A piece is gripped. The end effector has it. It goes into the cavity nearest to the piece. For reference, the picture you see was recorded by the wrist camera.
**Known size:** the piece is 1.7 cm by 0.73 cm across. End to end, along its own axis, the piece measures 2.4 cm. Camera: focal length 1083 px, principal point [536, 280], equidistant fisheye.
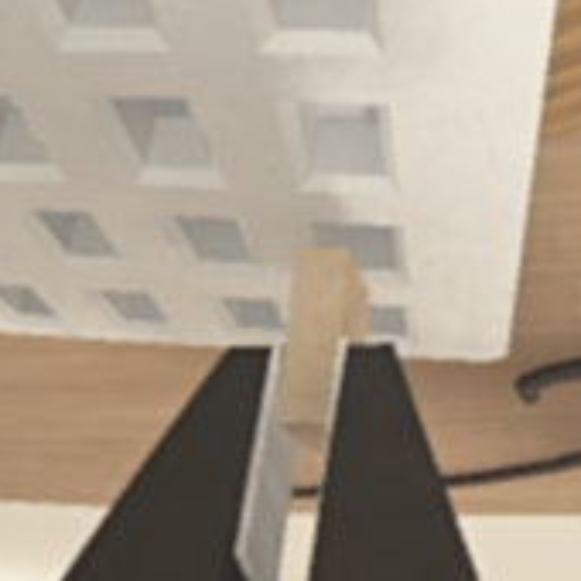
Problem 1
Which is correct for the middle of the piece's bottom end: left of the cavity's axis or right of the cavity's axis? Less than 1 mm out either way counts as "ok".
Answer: Left

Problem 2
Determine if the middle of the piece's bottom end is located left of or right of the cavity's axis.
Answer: Left

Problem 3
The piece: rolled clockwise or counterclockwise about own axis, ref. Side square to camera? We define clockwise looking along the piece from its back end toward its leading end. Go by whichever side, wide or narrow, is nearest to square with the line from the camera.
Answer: Counterclockwise

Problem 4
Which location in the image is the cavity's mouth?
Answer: [362, 255]

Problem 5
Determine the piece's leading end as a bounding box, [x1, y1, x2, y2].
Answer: [295, 246, 370, 292]

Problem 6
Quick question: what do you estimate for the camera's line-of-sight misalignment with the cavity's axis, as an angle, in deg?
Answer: 68°

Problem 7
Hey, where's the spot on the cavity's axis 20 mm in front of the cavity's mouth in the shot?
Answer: [350, 393]

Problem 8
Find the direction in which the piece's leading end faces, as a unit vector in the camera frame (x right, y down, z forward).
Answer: [0.03, -0.93, 0.36]

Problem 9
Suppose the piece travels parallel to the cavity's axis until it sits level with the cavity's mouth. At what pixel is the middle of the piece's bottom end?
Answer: [336, 256]
